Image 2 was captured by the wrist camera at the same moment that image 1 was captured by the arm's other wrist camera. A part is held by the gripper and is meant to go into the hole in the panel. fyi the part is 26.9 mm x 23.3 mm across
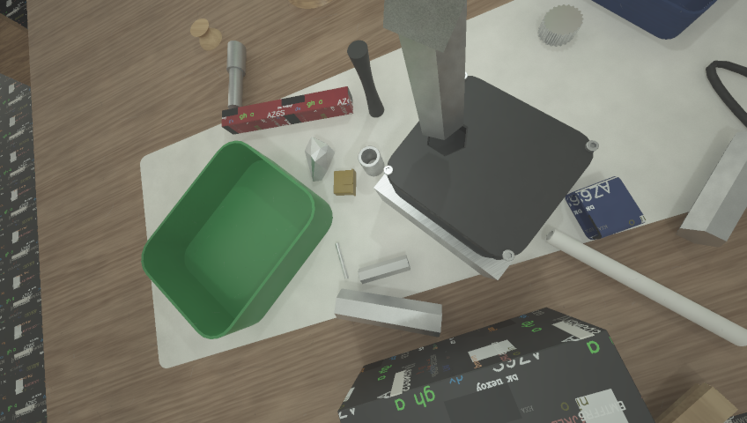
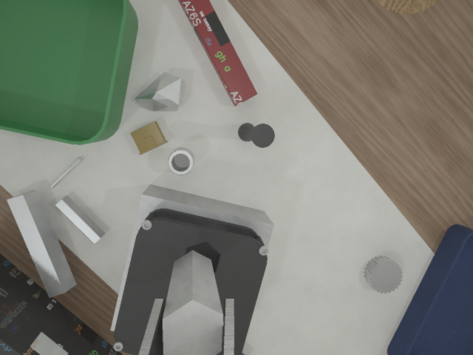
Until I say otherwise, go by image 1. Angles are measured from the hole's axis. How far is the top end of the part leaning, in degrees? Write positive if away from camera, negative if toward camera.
+4°
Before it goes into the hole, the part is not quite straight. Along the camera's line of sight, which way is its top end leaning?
Away from the camera
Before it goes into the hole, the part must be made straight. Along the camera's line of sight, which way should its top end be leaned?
Toward the camera
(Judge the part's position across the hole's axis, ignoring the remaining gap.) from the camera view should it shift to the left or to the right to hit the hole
to the right
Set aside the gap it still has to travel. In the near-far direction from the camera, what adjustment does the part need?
Move it farther from the camera.
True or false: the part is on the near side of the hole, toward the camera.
True
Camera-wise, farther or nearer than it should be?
Nearer
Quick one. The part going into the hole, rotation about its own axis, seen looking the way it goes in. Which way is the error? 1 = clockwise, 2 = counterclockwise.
2
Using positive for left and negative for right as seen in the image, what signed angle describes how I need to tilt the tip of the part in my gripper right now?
8°
